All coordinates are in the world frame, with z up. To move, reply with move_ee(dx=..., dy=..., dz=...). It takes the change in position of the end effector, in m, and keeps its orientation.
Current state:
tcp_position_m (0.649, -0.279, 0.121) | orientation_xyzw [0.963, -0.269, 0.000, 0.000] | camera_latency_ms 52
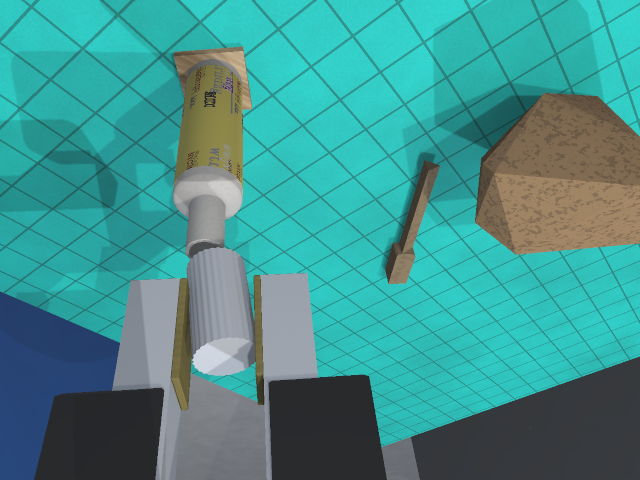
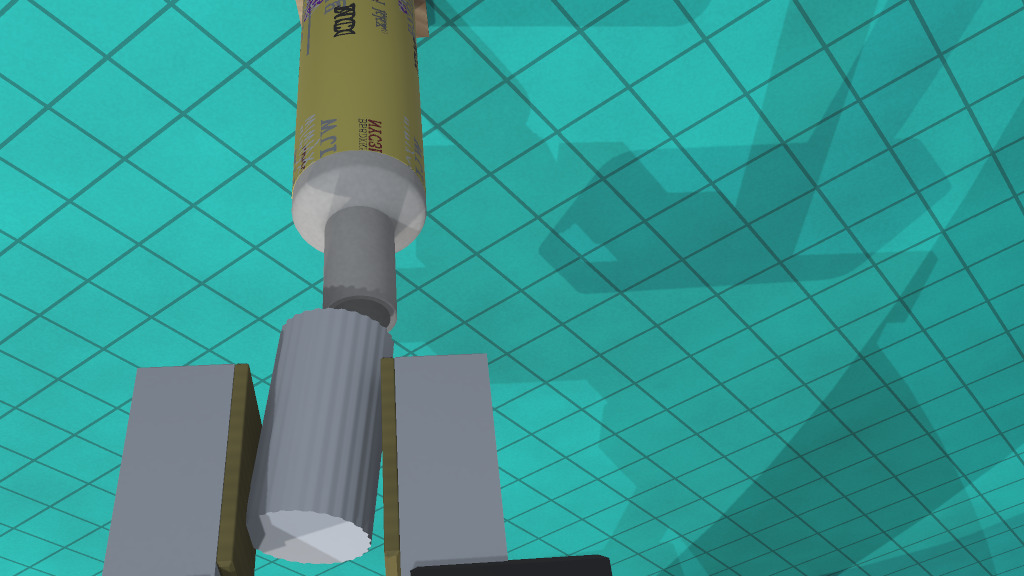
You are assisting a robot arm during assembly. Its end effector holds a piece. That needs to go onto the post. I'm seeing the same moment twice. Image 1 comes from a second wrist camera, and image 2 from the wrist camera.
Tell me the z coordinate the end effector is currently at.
0.121 m
